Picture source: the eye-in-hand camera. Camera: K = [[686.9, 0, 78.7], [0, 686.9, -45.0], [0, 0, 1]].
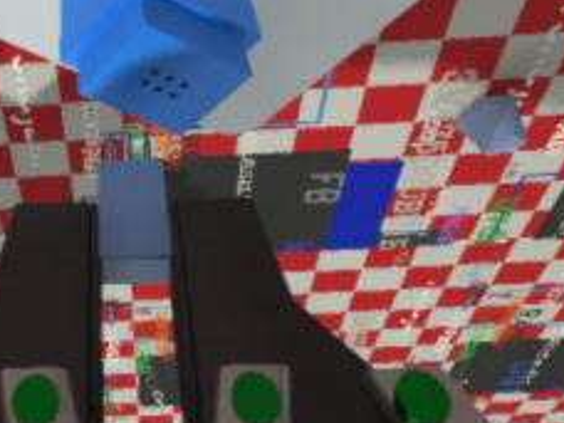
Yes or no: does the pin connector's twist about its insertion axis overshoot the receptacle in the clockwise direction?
No
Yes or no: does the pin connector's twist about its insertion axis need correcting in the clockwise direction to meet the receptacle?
Yes
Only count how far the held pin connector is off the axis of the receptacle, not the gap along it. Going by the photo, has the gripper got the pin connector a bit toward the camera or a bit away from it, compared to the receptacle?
A bit away from the camera, 7.6 mm.
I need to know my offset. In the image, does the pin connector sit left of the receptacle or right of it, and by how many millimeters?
Left of it, 5.9 mm
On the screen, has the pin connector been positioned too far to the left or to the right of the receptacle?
It has been positioned too far to the left.
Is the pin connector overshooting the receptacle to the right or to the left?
left
